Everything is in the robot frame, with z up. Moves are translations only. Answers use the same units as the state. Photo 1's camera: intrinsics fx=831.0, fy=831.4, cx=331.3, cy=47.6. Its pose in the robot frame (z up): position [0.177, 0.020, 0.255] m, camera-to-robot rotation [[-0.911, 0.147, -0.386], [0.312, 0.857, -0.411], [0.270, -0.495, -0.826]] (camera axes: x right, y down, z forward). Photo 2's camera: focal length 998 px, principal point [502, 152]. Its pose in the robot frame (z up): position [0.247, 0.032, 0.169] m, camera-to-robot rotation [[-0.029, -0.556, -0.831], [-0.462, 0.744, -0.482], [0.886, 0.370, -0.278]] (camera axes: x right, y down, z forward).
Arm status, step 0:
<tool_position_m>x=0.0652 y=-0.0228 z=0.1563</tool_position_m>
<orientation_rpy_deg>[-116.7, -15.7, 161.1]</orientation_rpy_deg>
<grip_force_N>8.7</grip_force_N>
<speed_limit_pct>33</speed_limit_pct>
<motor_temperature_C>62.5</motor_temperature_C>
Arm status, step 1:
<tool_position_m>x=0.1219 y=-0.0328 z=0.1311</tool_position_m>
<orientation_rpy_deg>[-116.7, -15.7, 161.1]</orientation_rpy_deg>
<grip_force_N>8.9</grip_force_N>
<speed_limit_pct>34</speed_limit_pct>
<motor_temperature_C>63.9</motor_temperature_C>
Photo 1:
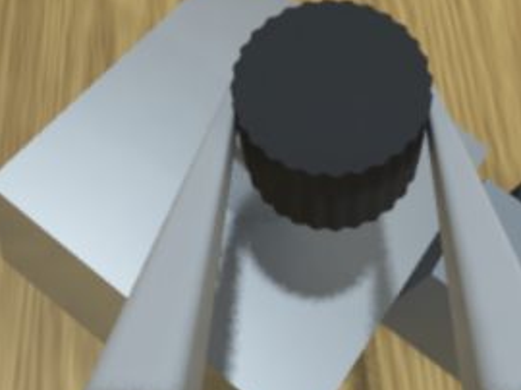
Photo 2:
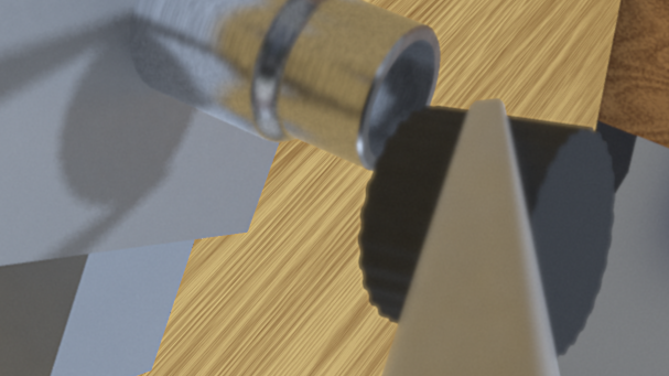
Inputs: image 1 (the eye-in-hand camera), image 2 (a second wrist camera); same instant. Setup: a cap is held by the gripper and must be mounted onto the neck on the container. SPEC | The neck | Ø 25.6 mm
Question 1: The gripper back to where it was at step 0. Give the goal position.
x=0.0652 y=-0.0228 z=0.1563

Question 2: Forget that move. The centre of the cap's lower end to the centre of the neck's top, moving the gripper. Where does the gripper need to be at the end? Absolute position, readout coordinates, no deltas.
x=0.1167 y=-0.0526 z=0.1156

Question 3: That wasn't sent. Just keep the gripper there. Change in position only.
x=0.0000 y=0.0000 z=0.0000
